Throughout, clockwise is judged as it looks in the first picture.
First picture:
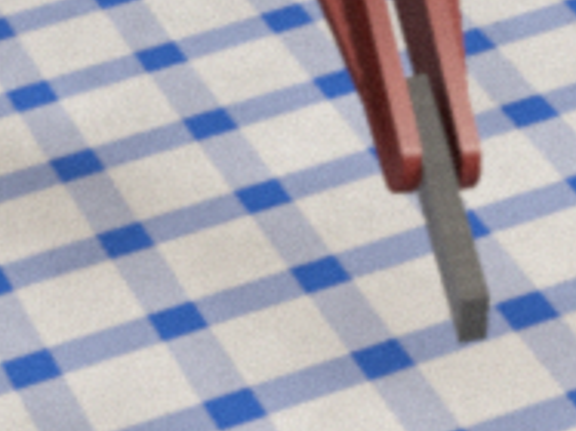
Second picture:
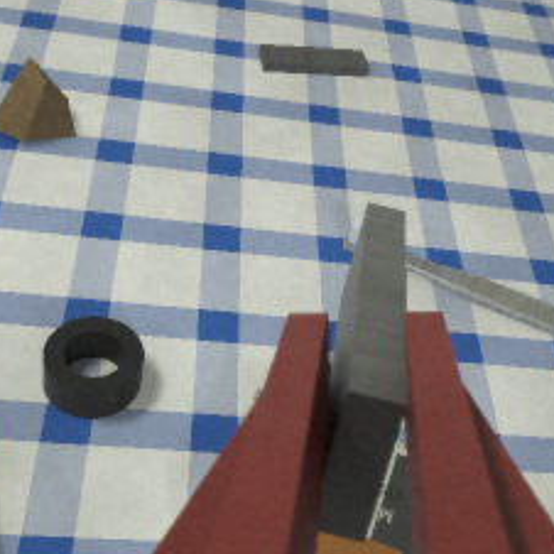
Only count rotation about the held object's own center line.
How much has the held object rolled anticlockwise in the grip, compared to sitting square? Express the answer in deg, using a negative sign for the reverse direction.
15.1
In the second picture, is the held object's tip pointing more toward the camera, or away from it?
Away
